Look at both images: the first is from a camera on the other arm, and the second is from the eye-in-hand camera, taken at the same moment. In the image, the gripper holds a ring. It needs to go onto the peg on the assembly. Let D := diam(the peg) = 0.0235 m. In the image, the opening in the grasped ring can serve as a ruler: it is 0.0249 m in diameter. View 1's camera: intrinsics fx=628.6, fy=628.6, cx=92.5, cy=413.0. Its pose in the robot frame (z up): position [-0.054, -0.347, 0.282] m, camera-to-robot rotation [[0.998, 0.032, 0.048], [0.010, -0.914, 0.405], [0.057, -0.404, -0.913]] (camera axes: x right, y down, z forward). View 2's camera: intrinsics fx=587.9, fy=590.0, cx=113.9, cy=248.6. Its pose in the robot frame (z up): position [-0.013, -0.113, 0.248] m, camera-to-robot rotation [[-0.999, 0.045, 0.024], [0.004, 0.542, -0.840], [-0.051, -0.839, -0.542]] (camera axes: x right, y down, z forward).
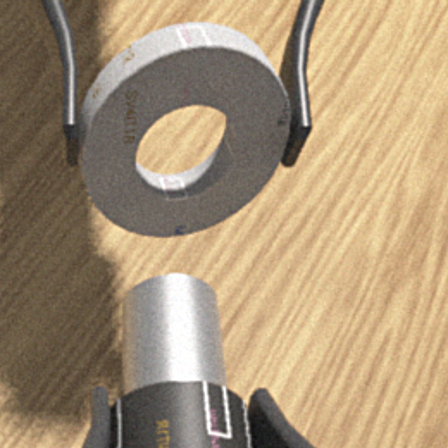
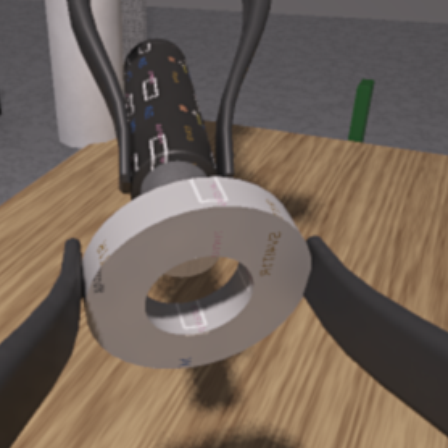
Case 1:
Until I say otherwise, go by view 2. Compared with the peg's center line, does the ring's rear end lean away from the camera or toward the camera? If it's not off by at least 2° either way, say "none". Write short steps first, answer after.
If it were straight, the ring would be seen about 40° from end-on
It's seen about 47° from end-on
Its rear end leans 47 - 40 = 7° away from the camera, so its leading end points toward the camera
=> Away
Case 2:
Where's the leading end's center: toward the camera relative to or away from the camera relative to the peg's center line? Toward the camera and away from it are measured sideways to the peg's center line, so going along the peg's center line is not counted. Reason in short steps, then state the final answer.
View 2: leading end at (187, 266), peg at (184, 246)
View 1: leading end at (186, 155), peg at (169, 306)
Let g be the gap along the axis, d the offset away from view 2's camera, and s the offset to the right in view 2
s ≈ 0.0 mm
In view 2 it looks 4.8 mm out along the axis: 0.62 g + 0.79 d = 4.8
In view 1 it looks 35.8 mm out along the axis: 0.79 g - 0.58 d + 0.22 s = 35.8
Solving: g = 31.6 mm, d = -18.7 mm
=> Toward
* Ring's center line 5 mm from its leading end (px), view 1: (181, 143)
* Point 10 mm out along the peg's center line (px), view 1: (166, 275)
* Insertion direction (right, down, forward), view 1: [-0.01, 0.88, -0.48]
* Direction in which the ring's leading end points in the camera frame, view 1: [0.16, 0.82, -0.54]
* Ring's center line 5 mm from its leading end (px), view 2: (193, 282)
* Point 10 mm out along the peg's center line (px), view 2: (188, 268)
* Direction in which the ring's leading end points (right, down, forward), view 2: [-0.17, -0.67, 0.73]
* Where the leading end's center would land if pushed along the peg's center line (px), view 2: (175, 193)
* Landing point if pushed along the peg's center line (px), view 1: (195, 253)
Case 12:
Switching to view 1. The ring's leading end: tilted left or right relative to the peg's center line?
Right
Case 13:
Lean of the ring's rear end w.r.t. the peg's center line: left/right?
Left
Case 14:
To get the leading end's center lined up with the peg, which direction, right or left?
Left
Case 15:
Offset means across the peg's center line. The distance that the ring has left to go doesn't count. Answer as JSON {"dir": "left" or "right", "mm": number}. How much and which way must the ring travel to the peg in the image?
{"dir": "left", "mm": 7.1}
